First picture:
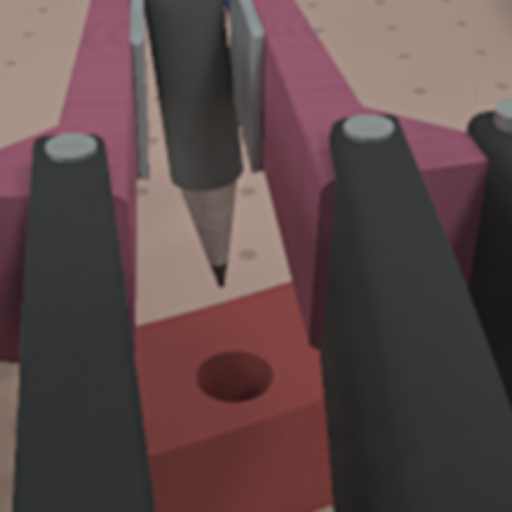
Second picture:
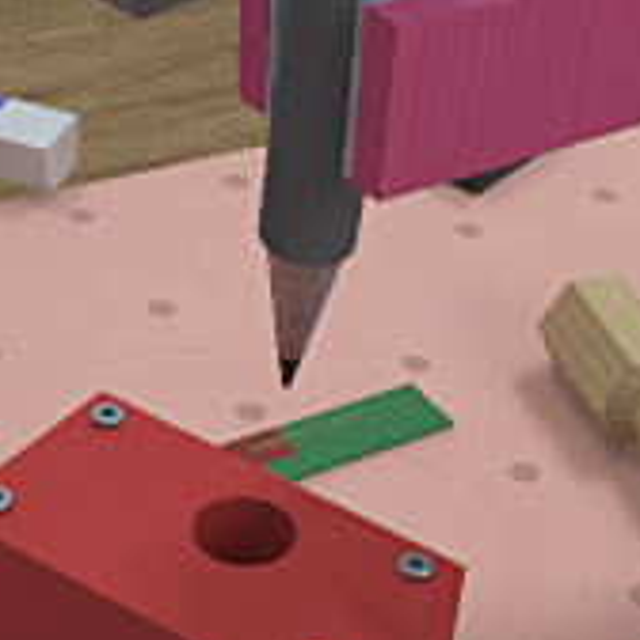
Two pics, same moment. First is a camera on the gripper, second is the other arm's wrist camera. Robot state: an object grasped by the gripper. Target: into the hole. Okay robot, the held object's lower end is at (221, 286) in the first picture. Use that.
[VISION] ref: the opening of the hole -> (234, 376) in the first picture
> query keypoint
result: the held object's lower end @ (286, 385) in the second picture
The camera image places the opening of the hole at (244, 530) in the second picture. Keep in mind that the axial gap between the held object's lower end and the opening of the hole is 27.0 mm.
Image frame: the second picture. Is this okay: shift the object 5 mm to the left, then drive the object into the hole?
Not yet. Swing the object's back end 3 deg to the left and 5 deg away from the viewer, pivoting on its leading end. Then make that move, and push it straight in.
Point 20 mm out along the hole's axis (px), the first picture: (237, 302)
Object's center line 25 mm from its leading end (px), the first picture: (206, 171)
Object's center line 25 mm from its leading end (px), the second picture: (307, 233)
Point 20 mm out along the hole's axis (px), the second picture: (249, 421)
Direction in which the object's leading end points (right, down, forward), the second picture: [-0.15, 0.61, 0.78]
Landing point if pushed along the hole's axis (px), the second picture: (275, 535)
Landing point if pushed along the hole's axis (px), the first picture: (219, 388)
